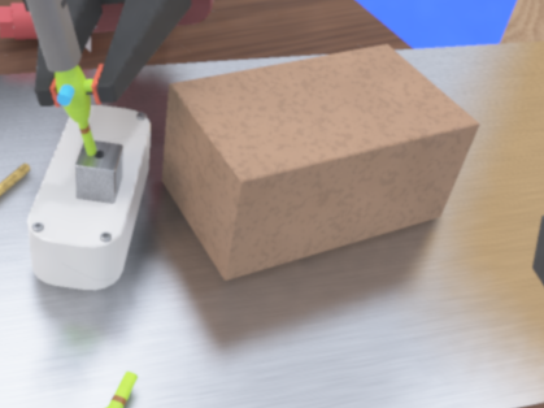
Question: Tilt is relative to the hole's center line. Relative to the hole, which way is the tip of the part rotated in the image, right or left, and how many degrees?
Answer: Right, 13 degrees
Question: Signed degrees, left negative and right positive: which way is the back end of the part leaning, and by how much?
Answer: -13°
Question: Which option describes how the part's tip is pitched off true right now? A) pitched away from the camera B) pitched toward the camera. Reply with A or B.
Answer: B
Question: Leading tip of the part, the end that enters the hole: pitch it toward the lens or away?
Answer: Away
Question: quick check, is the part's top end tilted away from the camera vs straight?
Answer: yes
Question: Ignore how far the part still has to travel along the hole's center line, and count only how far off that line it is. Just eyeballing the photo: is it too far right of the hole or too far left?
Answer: It's too far left.
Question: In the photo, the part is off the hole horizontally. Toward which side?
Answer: The left side
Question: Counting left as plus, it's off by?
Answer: 2.9 mm
